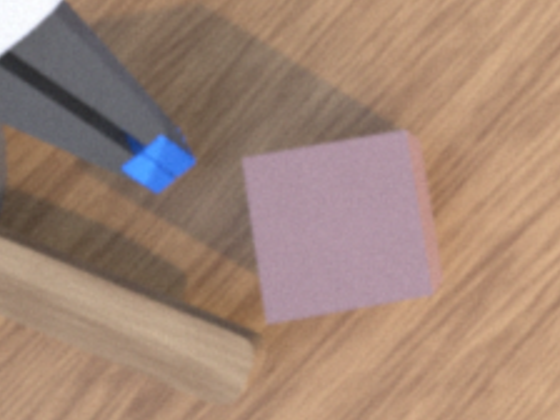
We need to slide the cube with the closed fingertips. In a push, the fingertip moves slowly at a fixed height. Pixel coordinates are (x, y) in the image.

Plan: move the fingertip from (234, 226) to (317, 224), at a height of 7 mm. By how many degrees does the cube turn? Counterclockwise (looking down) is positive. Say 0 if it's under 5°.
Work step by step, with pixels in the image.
In the image, it goes mostly right.
The center of mass is at (350, 223). Projected to the push's height, it's at (358, 222).
The push's line passes through the center of mass.
Pushing right, through the center of mass, slides it with almost no turn.
Answer: 0
